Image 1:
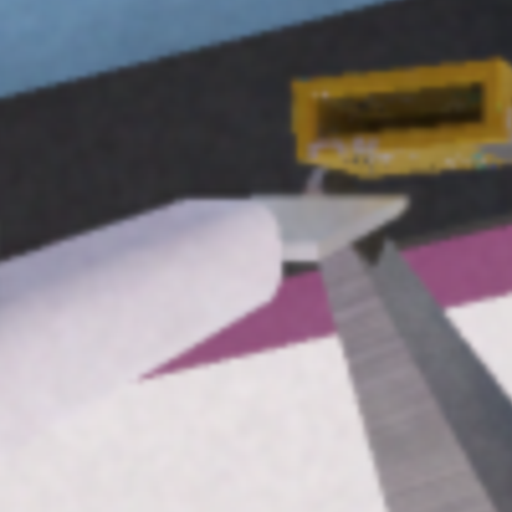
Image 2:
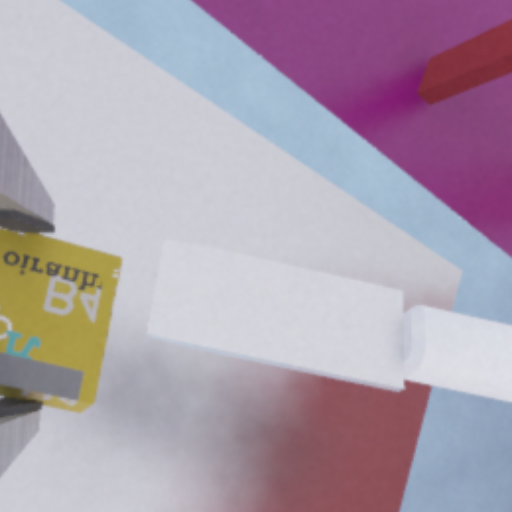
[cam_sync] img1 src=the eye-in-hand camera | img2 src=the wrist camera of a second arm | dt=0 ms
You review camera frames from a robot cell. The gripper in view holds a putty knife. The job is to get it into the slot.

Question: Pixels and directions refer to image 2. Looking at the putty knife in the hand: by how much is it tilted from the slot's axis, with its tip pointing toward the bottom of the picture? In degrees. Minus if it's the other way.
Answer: 2
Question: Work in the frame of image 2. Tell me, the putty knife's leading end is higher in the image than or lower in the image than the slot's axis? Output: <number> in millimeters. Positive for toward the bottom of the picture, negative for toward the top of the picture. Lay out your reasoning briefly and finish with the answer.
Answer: Tip at [155, 285], slot at [103, 335]
Gap along the axis ≈ 6.3 mm
Pushed straight in, it lands at [126, 278]
Its miss has a component of 61.2 px toward the top of the picture
Scale that way ≈ 4.68 px/mm
Offset = 61.2 / 4.68 = 13.1 mm
So: -13.1
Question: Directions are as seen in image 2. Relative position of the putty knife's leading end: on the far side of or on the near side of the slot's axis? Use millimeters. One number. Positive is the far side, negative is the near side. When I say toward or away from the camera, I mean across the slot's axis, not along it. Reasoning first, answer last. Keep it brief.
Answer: Image 2: tip at [155, 285], slot at [103, 335]
Image 1: tip at [335, 200], slot at [396, 109]
Let g be the gap along the axis, d the offset away from image 2's camera, and s the offset downward in image 2
s ≈ -13.1 mm
In image 2 it looks 8.0 mm out along the axis: 0.99 g - 0.17 d - 0.01 s = 8.0
In image 1 it looks 2.9 mm out along the axis: 0.27 g + 0.72 d - 0.64 s = 2.9
Solving: g = 6.2 mm, d = -10.0 mm
So: -10.0
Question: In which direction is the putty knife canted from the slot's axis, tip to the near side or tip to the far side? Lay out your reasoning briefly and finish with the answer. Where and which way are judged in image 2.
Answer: Tip at [155, 285]
50 mm back along its center line: [379, 335]
If it were straight, that would be at [360, 341]
The difference has a component of 20.5 px to the near side
At about 2.49 px/mm, that's 20.5 / 2.49 = 8.2 mm
Its back end leans asin(8.2 / 50) = 9° that way, so its tip points to the far side
So: far side
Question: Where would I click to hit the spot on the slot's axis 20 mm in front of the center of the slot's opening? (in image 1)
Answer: [362, 94]
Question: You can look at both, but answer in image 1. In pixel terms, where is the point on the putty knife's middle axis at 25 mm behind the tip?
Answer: [291, 221]
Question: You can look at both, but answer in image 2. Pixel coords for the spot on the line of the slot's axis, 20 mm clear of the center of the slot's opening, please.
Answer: [187, 356]
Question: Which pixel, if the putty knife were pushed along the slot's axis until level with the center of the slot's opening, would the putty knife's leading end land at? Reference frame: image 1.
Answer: [346, 202]
